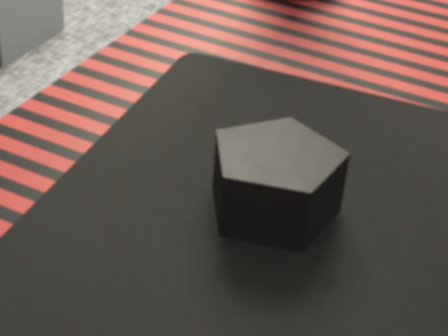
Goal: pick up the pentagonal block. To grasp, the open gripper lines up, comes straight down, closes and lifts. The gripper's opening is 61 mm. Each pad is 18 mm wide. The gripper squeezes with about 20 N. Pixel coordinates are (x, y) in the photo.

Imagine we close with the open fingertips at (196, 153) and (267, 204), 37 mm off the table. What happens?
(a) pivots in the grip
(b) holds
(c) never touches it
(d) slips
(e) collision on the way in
d
